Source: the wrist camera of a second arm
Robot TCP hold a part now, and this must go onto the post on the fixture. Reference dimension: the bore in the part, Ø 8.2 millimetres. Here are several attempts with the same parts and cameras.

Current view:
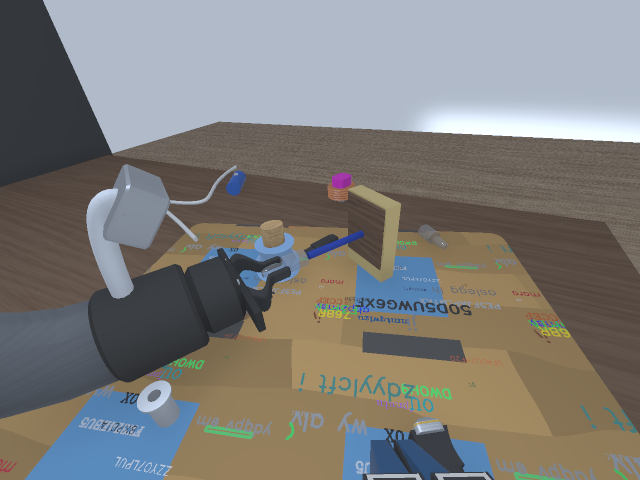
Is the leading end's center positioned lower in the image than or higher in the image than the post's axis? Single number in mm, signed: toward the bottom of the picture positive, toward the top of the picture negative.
0
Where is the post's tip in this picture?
[307, 256]
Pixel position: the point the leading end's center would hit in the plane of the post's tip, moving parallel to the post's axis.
[307, 255]

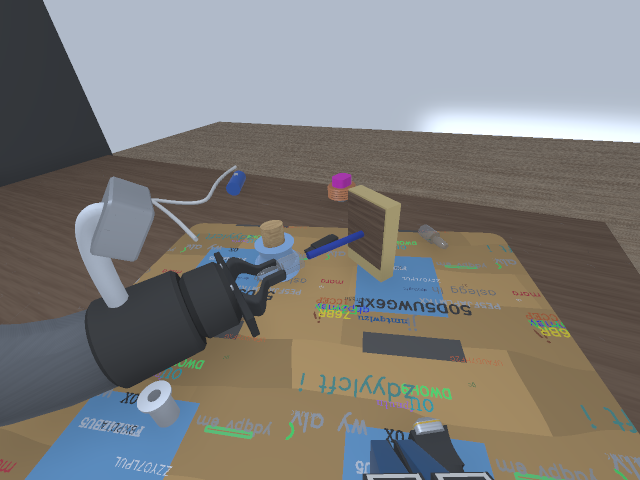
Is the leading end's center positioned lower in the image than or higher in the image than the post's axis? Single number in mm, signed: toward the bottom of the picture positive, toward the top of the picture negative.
0
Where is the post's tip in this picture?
[307, 256]
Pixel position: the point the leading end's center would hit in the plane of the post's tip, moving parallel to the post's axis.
[308, 256]
